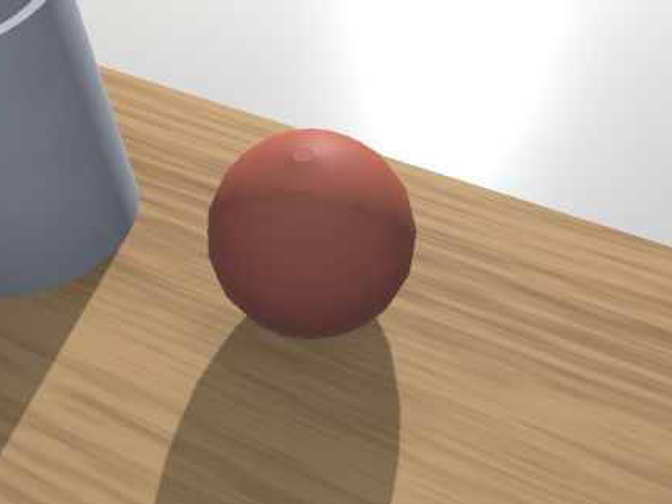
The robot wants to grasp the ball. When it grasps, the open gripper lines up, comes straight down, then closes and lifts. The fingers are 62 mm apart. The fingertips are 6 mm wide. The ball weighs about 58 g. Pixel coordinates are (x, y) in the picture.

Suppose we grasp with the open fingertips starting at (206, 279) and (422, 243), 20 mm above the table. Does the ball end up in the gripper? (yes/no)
yes
